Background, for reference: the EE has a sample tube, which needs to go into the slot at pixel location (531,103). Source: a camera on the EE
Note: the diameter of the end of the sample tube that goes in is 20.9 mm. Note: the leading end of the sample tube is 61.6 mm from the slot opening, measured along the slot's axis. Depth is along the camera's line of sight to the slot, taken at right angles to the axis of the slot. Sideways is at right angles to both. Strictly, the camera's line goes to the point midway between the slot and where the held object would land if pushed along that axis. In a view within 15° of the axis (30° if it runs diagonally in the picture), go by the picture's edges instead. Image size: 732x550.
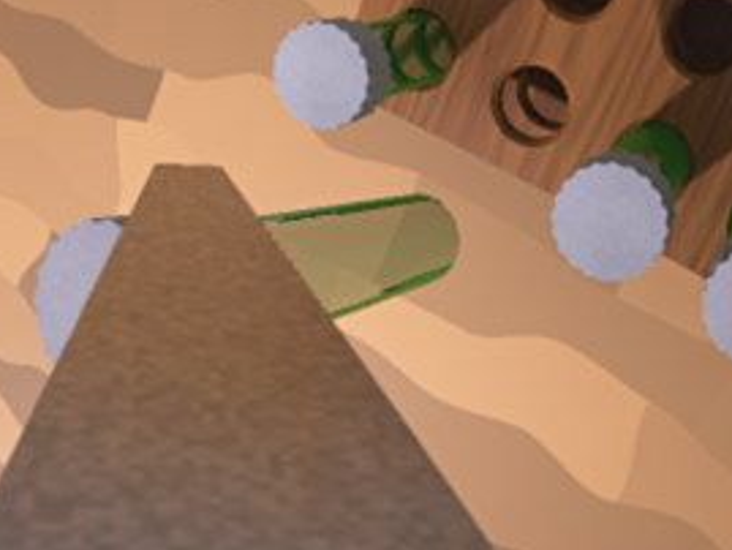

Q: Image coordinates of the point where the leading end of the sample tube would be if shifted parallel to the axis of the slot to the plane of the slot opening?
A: (502, 178)

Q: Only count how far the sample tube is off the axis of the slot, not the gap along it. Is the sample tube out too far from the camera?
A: Yes

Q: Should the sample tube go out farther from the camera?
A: No

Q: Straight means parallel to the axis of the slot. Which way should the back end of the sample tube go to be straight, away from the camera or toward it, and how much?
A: Away from the camera, 6.8 degrees.

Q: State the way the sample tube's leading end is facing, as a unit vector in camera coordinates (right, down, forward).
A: [0.62, -0.06, 0.78]

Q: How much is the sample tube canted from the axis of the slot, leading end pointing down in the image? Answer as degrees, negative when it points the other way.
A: +8.5

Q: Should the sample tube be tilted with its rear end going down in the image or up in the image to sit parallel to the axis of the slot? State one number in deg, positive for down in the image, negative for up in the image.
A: +8.5

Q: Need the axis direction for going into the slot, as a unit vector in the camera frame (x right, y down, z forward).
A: [0.63, -0.24, 0.74]

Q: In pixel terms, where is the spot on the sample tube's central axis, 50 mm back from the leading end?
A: (312, 266)

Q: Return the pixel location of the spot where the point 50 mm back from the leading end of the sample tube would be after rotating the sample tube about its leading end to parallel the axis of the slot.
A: (309, 315)
